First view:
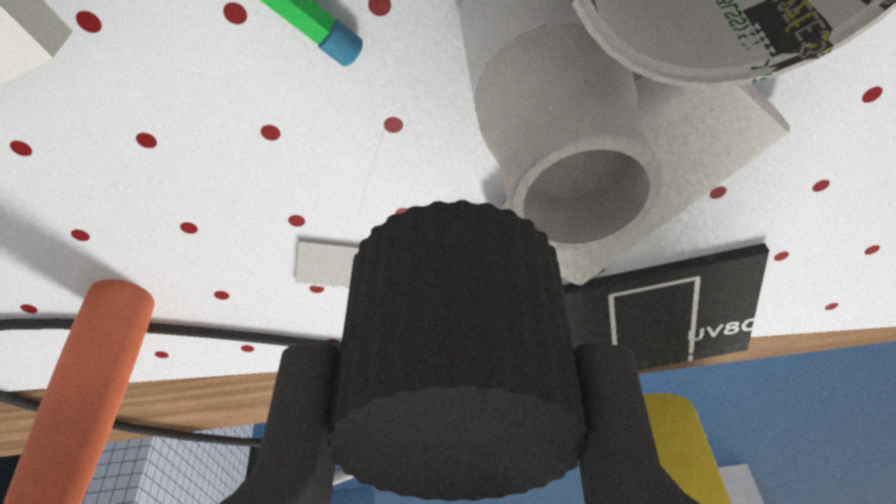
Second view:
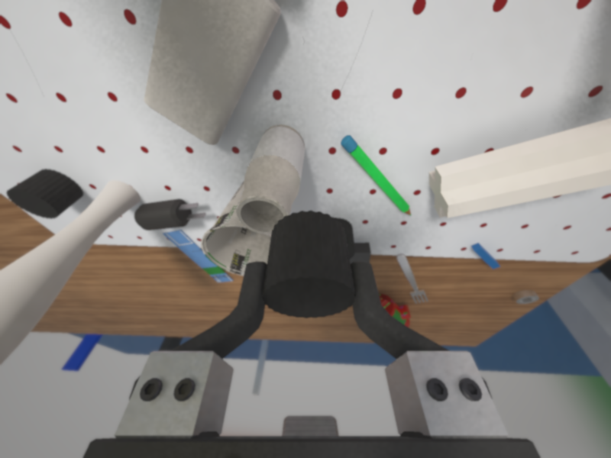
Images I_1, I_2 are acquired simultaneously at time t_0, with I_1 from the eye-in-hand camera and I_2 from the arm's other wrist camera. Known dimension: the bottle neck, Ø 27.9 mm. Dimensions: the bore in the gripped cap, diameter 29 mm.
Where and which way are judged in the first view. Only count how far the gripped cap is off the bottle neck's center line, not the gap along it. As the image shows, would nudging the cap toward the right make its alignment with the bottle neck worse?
No
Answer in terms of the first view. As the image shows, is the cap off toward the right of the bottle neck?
No
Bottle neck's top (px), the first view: [586, 200]
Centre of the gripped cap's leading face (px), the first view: [455, 275]
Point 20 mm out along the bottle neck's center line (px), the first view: [614, 285]
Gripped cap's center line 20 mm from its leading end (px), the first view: [456, 381]
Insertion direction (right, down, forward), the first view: [-0.07, -0.73, 0.68]
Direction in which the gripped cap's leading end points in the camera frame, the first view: [0.00, -0.73, 0.68]
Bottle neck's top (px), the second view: [262, 217]
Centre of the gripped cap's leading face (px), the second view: [308, 237]
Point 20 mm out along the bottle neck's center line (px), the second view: [253, 247]
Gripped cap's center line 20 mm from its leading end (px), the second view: [308, 275]
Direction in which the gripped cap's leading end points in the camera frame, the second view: [0.00, -0.73, 0.68]
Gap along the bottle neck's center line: 14.3 mm
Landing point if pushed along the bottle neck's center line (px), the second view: [309, 216]
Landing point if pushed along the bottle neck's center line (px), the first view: [449, 216]
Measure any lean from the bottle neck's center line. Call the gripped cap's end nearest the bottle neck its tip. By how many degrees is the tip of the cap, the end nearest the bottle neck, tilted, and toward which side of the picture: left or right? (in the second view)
4° to the left
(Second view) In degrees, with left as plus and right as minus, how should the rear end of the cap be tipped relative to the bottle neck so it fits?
+4°
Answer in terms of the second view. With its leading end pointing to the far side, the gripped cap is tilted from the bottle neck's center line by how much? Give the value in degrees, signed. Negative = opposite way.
1
